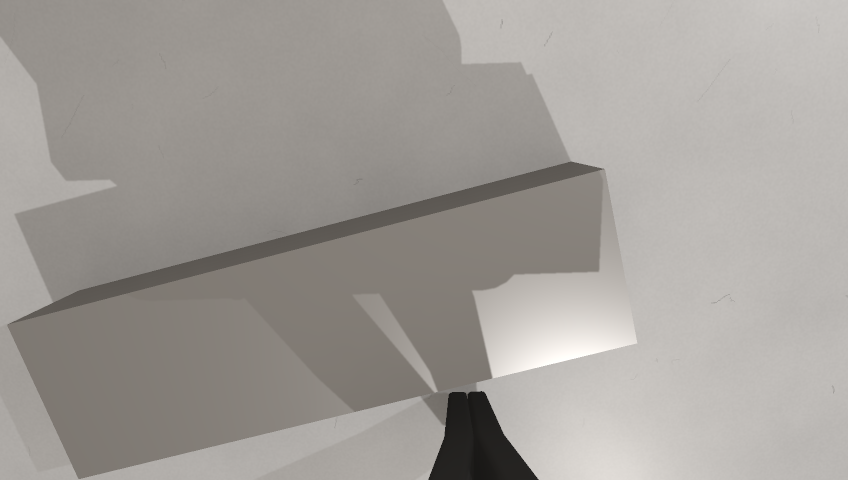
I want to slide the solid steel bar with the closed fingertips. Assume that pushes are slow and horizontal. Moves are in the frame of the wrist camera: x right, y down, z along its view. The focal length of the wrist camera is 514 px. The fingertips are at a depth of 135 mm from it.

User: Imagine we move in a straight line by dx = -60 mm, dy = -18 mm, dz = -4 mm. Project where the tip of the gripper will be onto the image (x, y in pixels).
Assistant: (235, 356)

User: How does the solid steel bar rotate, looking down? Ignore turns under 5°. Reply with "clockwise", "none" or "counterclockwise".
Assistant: clockwise

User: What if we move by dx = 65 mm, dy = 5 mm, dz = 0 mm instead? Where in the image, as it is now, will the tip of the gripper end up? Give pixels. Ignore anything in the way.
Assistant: (713, 436)

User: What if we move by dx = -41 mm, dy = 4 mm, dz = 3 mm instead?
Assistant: (314, 431)
